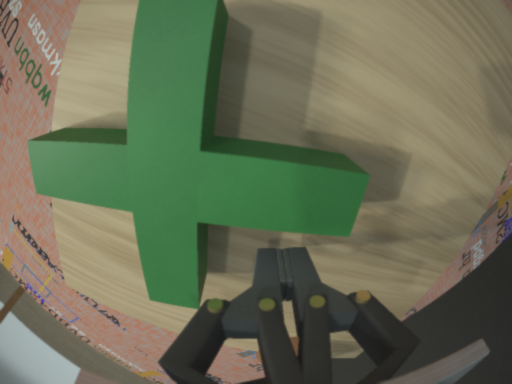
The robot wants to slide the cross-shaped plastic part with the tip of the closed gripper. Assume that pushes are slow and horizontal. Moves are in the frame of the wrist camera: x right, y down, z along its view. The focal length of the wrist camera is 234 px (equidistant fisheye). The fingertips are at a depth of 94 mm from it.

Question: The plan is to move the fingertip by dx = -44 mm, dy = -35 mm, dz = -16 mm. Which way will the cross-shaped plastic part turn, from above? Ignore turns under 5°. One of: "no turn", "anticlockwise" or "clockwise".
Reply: no turn

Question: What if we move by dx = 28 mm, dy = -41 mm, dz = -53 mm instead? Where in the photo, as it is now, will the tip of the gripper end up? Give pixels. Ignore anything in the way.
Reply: (429, 133)

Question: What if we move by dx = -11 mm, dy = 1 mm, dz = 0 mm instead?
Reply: (254, 262)
